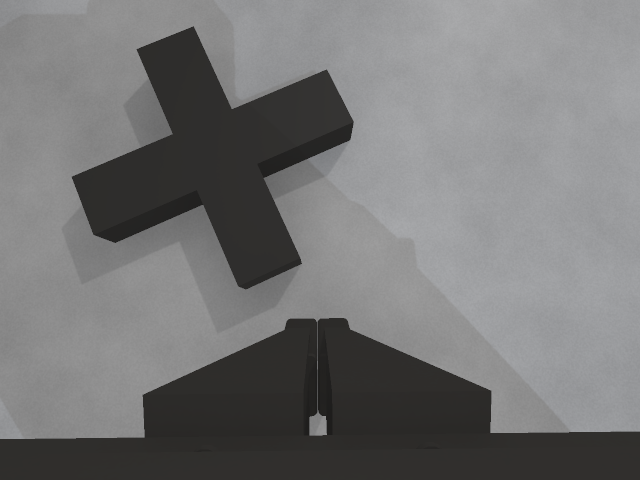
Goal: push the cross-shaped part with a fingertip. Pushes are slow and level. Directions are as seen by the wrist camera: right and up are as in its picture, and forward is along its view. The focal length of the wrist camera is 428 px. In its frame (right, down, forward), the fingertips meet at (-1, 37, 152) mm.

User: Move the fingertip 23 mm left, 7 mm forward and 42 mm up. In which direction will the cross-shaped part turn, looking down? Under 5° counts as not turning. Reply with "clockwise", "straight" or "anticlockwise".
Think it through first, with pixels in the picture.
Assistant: The push goes from (317, 342) to (256, 226).
In the picture, it goes mostly up.
The center of mass is at (219, 157).
The push's line passes through the center of mass.
Pushing up, through the center of mass, slides it with almost no turn.
Answer: straight

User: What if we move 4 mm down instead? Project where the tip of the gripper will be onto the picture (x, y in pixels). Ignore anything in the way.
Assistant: (317, 353)

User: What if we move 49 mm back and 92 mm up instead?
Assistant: (316, 12)
